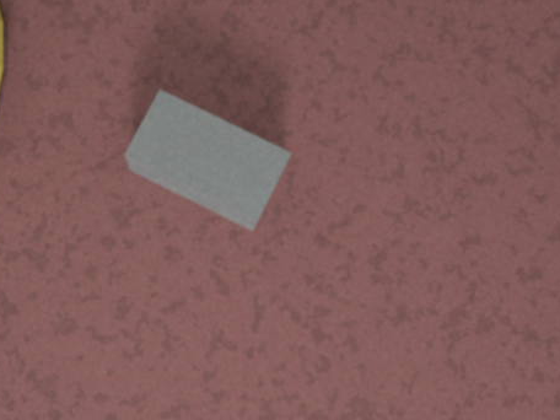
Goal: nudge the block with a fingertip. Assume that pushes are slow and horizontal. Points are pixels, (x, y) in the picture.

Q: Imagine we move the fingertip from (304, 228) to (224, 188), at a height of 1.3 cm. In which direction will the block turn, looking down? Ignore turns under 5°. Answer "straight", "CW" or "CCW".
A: CW
